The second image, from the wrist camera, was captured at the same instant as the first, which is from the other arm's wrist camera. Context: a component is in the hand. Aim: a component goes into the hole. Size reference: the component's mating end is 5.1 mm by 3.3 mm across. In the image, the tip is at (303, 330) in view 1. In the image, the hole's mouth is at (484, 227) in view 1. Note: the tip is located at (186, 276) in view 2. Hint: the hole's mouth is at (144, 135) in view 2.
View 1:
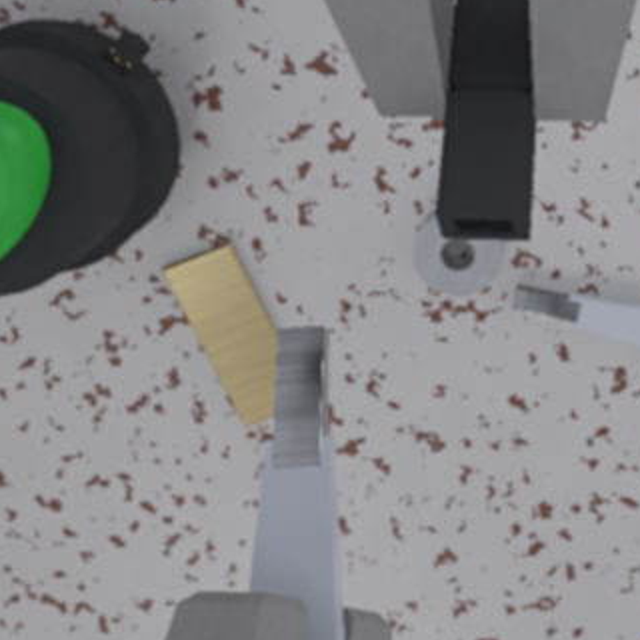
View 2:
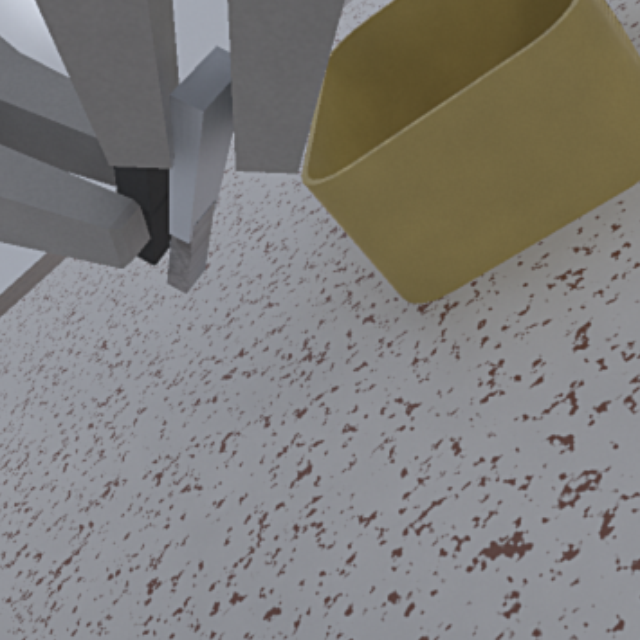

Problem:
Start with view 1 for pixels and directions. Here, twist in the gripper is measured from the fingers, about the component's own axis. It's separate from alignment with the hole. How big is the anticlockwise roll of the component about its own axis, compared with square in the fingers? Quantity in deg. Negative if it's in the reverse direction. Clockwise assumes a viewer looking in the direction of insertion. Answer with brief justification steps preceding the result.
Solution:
Across its tip, its midline runs from (280, 331) to (327, 328)
Square in the fingers, that would run from (285, 333) to (322, 326)
So it's rolled about 26° clockwise
Answer: -26
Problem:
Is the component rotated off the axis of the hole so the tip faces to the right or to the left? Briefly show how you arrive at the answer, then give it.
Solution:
Tip at (303, 330)
20 mm back along its center line: (298, 518)
If it were straight, that would be at (277, 518)
The difference has a component of 20.1 px to the right
At about 9.88 px/mm, that's 20.1 / 9.88 = 2.0 mm
Its tail end leans asin(2.0 / 20) = 6° that way, so its tip points to the left
Answer: left
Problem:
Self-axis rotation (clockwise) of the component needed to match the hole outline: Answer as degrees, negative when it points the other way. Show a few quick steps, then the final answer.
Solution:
Across its tip, its midline runs from (280, 331) to (327, 328)
Matched to the hole, that would run from (280, 331) to (327, 328)
So it's rolled about 0°
Answer: 0
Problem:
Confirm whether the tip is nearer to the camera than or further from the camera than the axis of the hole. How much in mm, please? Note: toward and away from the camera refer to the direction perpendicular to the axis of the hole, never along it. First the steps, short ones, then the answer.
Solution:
View 1: tip at (303, 330), hole at (484, 227)
View 2: tip at (186, 276), hole at (144, 135)
Let g be the gap along the axis, d the offset away from view 1's camera, and s the offset to the right in view 1
s ≈ -17.1 mm
In view 1 it looks 12.6 mm out along the axis: 0.93 g + 0.36 d + 0.03 s = 12.6
In view 2 it looks -19.6 mm out along the axis: 0.65 g - 0.56 d + 0.51 s = -19.6
Solving: g = 4.5 mm, d = 24.7 mm
Answer: 24.7 mm further
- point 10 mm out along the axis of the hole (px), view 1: (476, 328)
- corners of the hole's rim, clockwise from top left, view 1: (453, 219), (511, 221), (513, 234), (457, 233)
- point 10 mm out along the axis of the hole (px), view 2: (140, 91)
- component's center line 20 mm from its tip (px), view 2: (197, 180)
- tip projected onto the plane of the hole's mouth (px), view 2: (186, 294)
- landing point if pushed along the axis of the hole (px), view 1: (309, 290)
